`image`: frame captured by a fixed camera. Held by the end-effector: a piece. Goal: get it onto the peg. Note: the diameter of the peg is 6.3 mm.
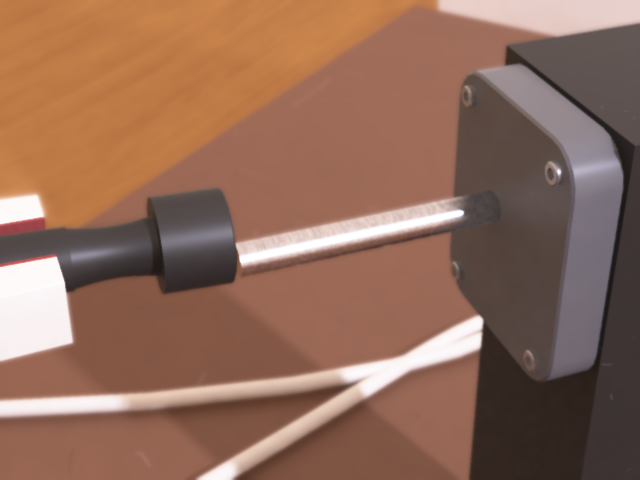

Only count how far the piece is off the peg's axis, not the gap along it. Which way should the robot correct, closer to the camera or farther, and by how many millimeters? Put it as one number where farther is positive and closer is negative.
+3.1 mm
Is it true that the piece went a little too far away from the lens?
No
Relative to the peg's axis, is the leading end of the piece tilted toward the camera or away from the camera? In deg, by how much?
Toward, 2 deg
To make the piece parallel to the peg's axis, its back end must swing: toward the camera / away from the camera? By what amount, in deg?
Toward, 2 deg
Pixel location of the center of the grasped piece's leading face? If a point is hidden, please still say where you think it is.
[225, 235]
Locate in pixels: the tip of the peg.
[236, 260]
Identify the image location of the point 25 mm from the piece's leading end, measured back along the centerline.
[82, 257]
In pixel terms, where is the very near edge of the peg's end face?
[240, 260]
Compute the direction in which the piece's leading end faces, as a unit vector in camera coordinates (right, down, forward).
[0.96, -0.15, 0.25]
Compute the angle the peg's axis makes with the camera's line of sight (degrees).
78 deg
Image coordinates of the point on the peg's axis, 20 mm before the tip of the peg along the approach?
[126, 284]
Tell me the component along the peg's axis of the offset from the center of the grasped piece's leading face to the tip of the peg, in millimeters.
1.6 mm
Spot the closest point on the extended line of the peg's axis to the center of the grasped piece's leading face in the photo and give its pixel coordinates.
[227, 262]
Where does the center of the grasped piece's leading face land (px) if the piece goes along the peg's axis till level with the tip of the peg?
[234, 233]
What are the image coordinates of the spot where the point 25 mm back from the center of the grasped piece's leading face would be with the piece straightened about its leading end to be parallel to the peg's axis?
[83, 264]
